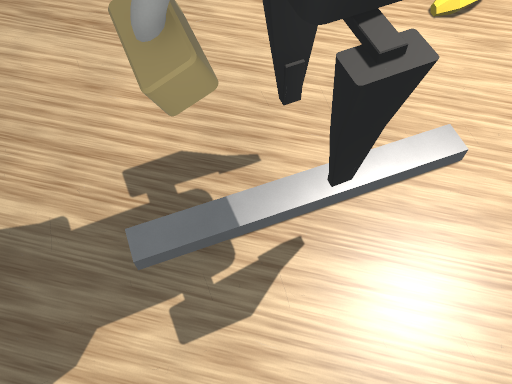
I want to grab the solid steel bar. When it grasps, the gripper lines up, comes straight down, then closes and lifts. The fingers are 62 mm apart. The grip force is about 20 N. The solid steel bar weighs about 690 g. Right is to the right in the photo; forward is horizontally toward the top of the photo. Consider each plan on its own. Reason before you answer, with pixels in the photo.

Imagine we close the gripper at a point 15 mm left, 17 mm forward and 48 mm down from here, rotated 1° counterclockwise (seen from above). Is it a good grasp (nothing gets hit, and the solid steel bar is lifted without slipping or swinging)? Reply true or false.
Open fingertips: (267, 128) and (304, 191)
Their height above the table: 10 mm
Way in: a finger hits the solid steel bar at (314, 187).
Answer: false

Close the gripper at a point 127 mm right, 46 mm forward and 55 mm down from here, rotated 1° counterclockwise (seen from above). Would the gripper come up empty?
Open fingertips: (444, 104) and (493, 162)
Their height above the table: 3 mm
Way in: clear.
Between the pads: nothing. They close 10 mm to the side of it.
Answer: Yes.

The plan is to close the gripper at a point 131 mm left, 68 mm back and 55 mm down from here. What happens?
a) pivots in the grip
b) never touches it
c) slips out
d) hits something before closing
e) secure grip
Open fingertips: (101, 232) and (124, 314)
Their height above the table: 2 mm
Way in: clear.
Between the pads: nothing. They close 9 mm to the side of it.
Answer: b

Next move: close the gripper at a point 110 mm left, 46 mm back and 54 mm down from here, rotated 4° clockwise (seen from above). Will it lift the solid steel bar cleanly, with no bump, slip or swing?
Open fingertips: (138, 203) and (158, 281)
Their height above the table: 4 mm
Way in: clear.
The fingers overlap it by 11 mm from their tips.
Width at the pads: 24 mm
Once gripped, the pads press on it head-on.
Weight: about 690 g
Center of mass: (303, 192), 113 mm horizontally from the middle of where it's gripped
That's more twist than the pads can resist.
Answer: No
